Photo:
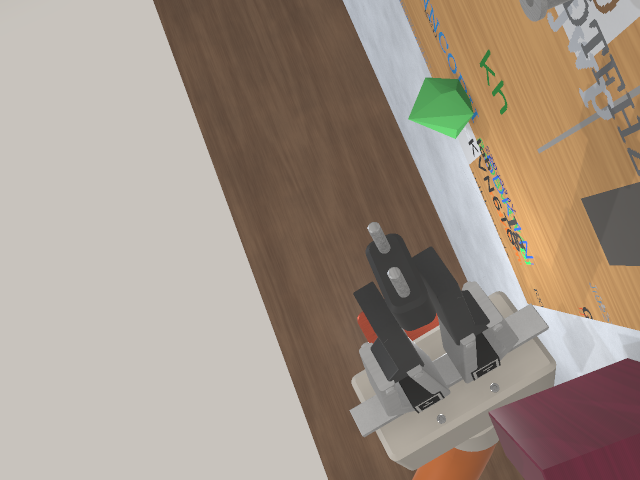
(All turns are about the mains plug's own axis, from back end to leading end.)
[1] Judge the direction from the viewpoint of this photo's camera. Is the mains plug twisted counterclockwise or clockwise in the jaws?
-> clockwise
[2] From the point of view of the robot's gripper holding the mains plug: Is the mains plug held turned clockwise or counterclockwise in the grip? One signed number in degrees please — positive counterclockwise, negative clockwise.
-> 7
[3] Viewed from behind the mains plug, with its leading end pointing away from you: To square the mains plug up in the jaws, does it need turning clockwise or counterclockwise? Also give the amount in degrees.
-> clockwise, 7°
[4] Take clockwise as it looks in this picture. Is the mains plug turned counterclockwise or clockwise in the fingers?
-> clockwise
